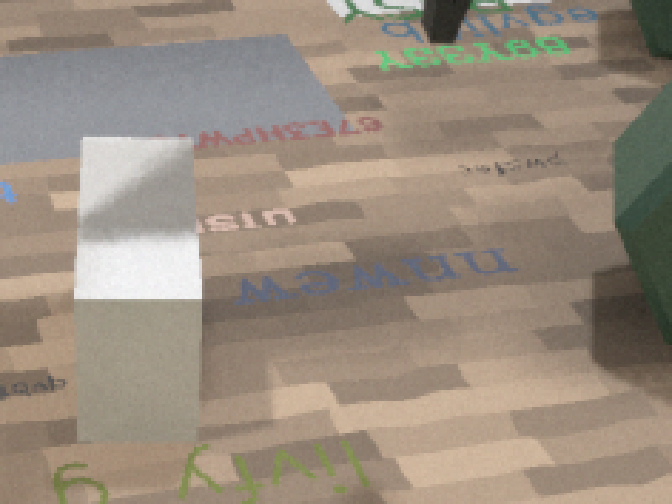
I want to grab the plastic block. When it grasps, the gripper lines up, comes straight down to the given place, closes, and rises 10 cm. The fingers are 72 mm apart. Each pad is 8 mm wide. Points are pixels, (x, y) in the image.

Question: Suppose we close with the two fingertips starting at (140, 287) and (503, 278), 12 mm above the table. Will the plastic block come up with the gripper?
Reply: No
